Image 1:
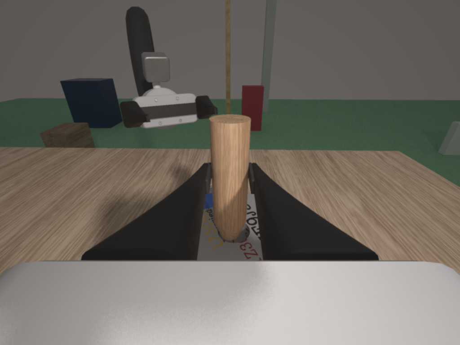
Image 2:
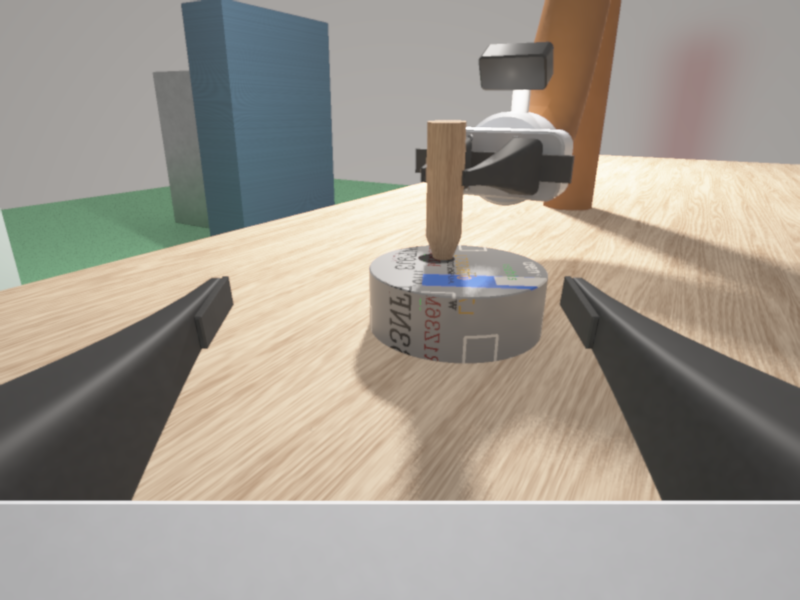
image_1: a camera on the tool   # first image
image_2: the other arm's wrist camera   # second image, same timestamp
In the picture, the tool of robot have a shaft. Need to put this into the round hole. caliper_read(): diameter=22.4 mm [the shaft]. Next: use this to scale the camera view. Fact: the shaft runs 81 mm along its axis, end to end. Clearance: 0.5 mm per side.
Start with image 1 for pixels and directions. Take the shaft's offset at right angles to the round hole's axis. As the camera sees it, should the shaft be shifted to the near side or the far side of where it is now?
the far side

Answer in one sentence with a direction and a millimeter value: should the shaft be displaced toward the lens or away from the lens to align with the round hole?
It should be displaced 4.0 mm away from the lens.

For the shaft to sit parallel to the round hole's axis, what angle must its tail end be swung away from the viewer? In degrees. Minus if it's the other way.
-2

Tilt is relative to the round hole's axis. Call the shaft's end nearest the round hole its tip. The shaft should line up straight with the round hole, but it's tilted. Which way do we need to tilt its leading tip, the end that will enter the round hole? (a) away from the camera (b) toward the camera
a

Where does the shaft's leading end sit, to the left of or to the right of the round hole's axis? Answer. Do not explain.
Left

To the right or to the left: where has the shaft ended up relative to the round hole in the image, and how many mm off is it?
To the left, 2.7 mm

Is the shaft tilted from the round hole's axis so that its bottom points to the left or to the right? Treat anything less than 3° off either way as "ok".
ok

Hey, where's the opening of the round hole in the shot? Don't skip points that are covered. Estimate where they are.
(233, 230)

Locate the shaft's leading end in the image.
(229, 234)

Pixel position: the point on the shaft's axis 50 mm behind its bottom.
(230, 170)

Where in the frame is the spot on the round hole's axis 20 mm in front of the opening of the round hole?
(234, 208)

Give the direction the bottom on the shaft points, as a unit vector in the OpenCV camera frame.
[0.00, 0.90, 0.45]

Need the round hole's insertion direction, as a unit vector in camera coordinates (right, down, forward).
[0.00, 0.88, 0.47]

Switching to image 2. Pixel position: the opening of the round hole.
(436, 258)

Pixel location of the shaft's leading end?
(443, 257)

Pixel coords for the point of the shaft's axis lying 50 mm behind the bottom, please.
(445, 176)

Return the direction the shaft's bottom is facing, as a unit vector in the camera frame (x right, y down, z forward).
[0.01, 0.92, 0.38]

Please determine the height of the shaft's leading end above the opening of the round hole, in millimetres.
0.3 mm

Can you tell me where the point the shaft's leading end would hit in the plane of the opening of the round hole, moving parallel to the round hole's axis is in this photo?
(443, 257)

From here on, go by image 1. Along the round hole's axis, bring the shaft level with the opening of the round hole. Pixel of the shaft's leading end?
(229, 234)

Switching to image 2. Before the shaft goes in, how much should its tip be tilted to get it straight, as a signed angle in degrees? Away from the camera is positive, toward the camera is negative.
-2°

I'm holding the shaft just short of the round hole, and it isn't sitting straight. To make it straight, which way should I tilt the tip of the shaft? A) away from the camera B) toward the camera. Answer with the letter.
B
